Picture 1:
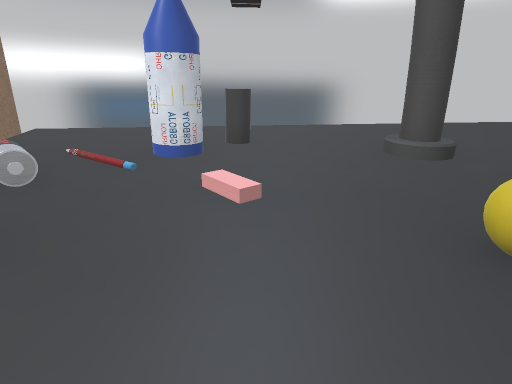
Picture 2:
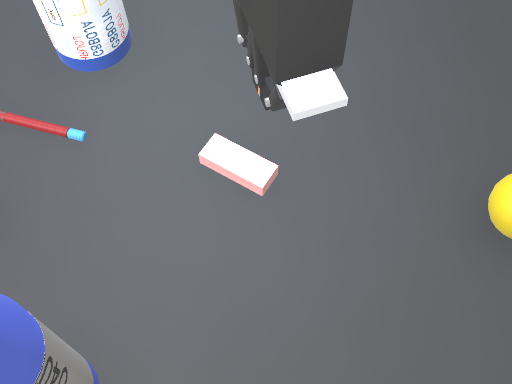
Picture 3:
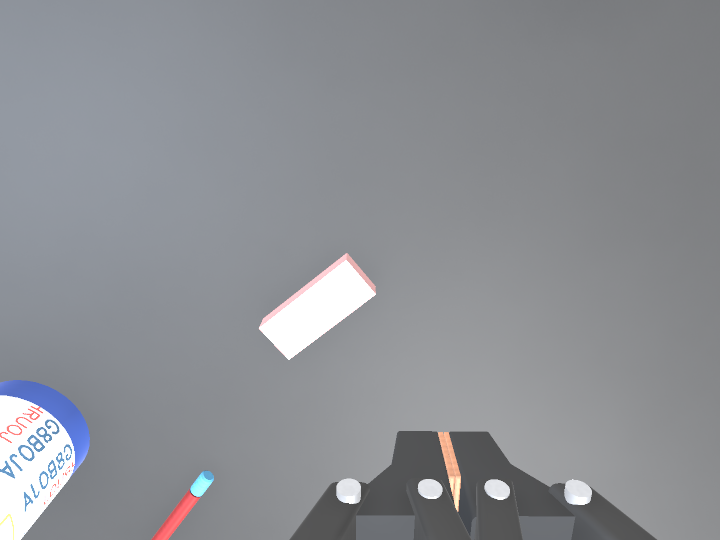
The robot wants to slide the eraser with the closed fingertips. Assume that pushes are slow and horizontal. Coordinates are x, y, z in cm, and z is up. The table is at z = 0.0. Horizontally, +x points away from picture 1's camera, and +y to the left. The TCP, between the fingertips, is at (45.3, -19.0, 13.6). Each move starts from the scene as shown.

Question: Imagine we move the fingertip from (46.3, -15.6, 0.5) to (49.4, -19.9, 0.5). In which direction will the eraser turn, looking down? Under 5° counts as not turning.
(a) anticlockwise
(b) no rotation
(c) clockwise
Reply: a

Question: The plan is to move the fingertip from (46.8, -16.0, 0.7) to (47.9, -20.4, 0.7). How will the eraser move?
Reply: It slides, and turns counterclockwise by about 45° (seen from above).

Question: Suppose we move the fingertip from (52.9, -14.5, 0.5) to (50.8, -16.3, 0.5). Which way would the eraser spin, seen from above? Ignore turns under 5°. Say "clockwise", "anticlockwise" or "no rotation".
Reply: no rotation

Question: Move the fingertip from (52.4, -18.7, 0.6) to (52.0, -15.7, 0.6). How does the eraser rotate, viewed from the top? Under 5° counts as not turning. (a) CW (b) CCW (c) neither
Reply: b

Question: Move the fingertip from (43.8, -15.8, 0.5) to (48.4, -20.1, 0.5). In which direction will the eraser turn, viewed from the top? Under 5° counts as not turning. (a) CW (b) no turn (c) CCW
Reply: c

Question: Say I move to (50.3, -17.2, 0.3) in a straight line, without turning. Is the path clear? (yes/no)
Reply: no

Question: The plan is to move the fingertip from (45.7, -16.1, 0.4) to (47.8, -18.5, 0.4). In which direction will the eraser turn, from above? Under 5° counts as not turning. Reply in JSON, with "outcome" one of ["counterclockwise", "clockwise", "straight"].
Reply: {"outcome": "counterclockwise"}

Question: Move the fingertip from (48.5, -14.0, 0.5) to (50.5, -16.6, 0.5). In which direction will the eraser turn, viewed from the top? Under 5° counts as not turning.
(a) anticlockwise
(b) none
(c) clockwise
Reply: c

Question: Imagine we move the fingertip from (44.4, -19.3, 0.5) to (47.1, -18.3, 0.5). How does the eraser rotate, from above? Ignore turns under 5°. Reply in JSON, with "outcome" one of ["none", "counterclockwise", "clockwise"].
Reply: {"outcome": "none"}

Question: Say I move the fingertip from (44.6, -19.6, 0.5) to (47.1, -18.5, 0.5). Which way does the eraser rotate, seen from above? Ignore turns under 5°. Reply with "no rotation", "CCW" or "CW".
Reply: no rotation

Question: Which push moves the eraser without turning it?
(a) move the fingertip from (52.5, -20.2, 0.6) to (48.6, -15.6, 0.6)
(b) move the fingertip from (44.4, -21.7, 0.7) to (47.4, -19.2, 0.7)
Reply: (b)

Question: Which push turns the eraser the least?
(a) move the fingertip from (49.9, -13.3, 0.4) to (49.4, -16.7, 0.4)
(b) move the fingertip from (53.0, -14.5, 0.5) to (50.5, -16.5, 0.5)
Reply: (b)
